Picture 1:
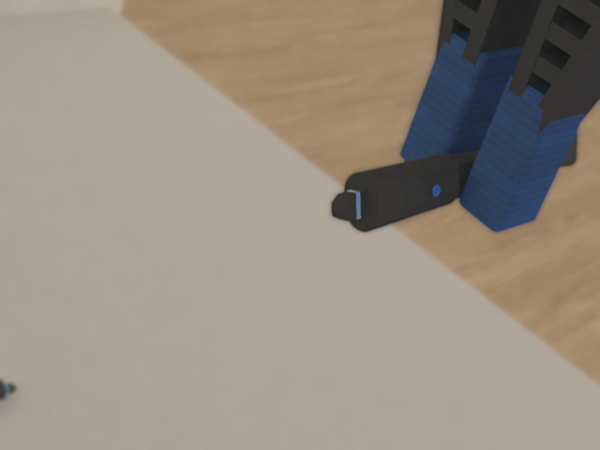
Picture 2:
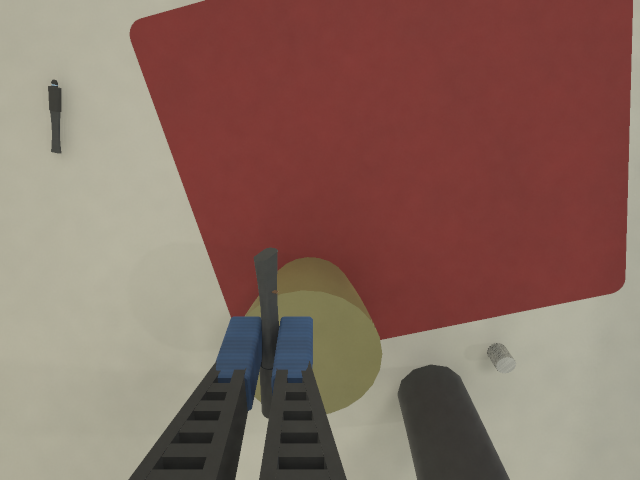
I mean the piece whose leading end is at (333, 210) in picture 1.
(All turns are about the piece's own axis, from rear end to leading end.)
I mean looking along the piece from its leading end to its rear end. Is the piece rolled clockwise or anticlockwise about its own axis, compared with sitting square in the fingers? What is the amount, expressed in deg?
Anticlockwise, 25°
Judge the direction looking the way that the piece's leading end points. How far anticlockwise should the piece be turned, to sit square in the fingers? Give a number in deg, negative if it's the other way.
25
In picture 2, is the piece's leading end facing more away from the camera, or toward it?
Away
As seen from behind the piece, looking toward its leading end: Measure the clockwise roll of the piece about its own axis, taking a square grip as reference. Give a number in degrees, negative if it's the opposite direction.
25
